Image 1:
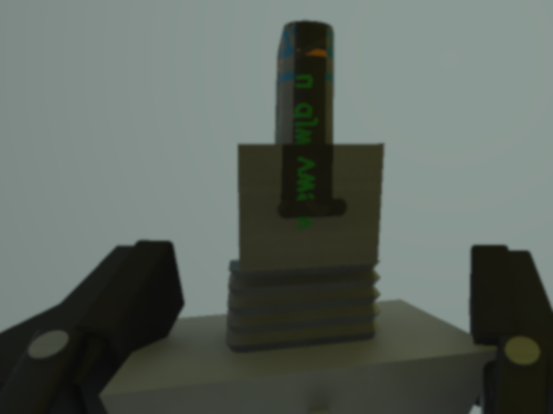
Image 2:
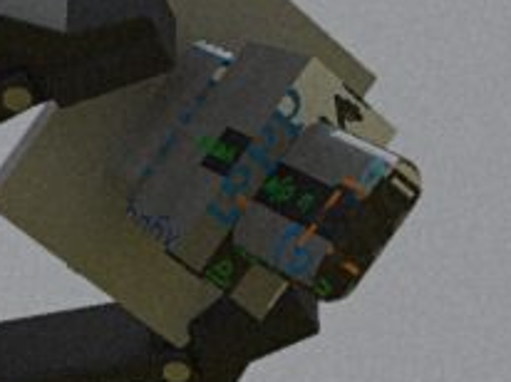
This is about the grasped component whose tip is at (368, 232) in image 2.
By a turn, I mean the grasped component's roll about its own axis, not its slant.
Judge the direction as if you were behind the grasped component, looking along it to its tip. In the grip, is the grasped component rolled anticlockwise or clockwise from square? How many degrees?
clockwise, 18.2 deg
